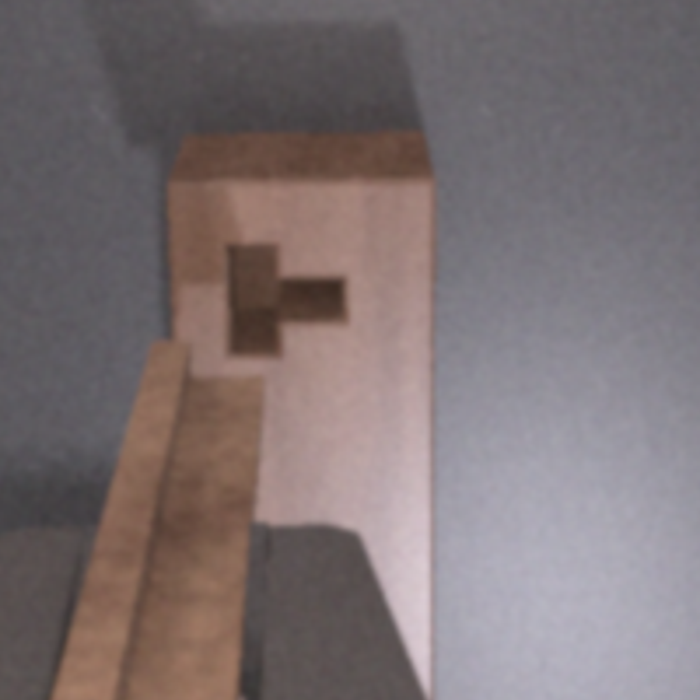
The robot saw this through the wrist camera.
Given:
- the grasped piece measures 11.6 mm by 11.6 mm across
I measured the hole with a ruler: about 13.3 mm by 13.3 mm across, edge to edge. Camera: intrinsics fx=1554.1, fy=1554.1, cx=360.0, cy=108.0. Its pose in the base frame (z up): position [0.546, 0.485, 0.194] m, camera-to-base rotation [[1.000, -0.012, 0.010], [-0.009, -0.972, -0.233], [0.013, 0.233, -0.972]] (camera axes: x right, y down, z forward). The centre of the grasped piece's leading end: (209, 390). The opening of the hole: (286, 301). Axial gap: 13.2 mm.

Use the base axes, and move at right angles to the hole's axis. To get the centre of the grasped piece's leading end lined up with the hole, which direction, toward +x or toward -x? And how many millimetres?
+x, 7.8 mm

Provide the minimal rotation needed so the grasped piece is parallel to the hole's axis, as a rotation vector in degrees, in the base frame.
[0, -1, 0]

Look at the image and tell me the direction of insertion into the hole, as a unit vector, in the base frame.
[0.00, 0.00, -1.00]

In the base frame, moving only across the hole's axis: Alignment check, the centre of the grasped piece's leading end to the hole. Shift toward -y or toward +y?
+y

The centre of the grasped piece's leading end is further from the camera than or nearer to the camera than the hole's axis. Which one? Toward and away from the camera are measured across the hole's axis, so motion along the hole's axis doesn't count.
Further

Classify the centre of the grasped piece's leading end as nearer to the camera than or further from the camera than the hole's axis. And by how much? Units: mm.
Further, 6.2 mm
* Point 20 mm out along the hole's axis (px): (279, 371)
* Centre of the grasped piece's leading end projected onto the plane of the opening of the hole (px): (218, 343)
